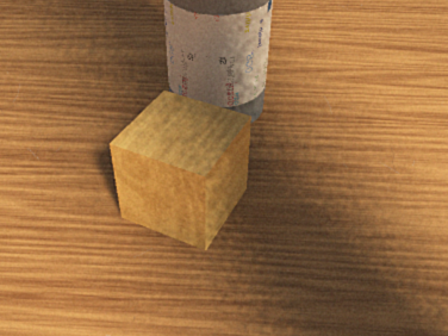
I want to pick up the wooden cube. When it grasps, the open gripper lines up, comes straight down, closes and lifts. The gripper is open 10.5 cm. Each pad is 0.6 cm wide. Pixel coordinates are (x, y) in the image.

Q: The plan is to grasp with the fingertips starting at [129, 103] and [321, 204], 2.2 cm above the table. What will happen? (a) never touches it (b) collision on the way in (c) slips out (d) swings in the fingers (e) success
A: e
